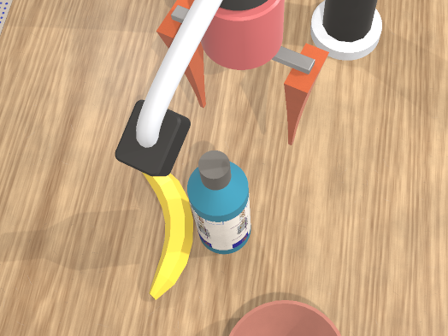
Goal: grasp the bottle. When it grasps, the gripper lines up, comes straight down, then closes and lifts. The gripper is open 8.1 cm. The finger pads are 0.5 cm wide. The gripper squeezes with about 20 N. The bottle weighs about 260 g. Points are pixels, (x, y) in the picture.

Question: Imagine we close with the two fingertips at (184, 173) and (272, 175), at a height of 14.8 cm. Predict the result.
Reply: It's held firmly, and lifts cleanly.
